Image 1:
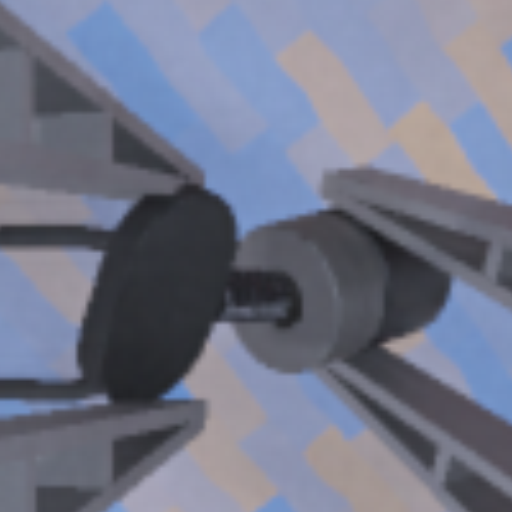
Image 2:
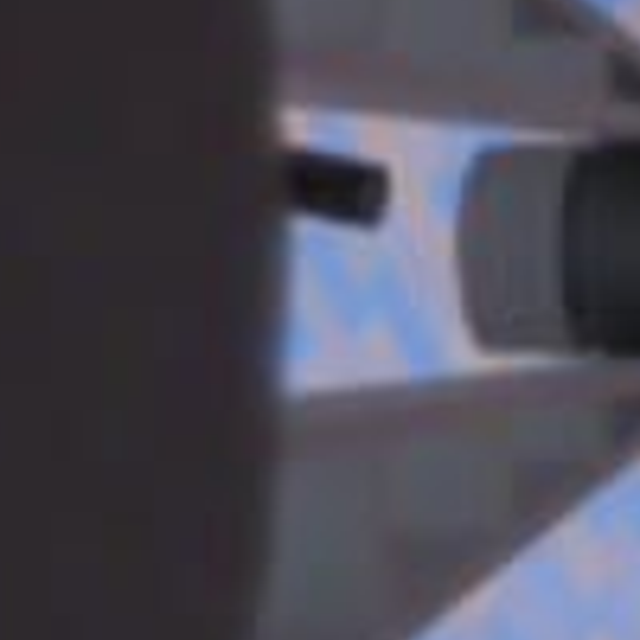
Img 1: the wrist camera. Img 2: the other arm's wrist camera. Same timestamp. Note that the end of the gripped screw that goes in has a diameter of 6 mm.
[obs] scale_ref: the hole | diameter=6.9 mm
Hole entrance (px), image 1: (278, 300)
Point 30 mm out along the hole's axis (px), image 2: (160, 250)
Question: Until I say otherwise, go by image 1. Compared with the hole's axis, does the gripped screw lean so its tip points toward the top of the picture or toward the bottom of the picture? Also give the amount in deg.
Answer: Down, 10°
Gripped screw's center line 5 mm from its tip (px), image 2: (323, 185)
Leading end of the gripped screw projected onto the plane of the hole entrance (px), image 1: (315, 282)
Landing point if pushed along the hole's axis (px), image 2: (468, 197)
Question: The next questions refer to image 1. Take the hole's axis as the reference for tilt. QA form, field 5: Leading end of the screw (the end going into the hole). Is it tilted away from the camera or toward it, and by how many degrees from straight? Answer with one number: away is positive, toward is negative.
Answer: 7°
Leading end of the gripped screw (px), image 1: (271, 296)
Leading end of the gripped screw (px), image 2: (378, 198)
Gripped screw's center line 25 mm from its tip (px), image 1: (124, 296)
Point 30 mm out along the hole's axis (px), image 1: (96, 356)
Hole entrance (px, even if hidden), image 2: (486, 249)
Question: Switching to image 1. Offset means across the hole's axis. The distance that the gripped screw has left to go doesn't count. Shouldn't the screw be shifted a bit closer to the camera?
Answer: No
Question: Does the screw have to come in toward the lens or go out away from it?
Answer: out
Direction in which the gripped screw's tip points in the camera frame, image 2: [0.95, 0.21, -0.21]
